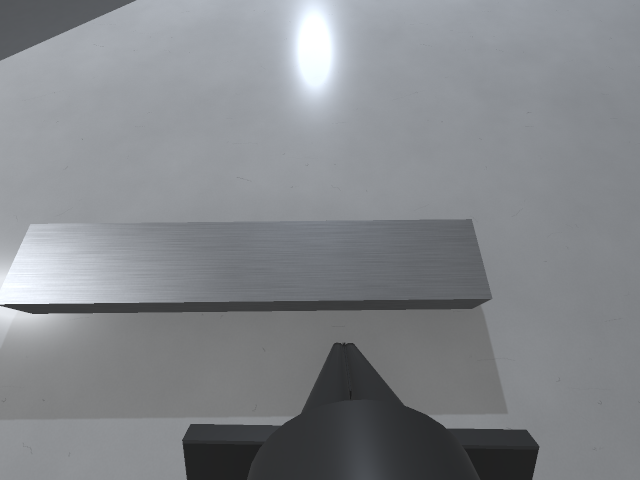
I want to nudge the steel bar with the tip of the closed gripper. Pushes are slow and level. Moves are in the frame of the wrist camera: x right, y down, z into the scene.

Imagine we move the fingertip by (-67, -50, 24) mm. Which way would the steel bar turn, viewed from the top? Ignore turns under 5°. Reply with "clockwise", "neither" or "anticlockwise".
neither

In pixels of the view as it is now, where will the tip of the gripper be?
(214, 238)
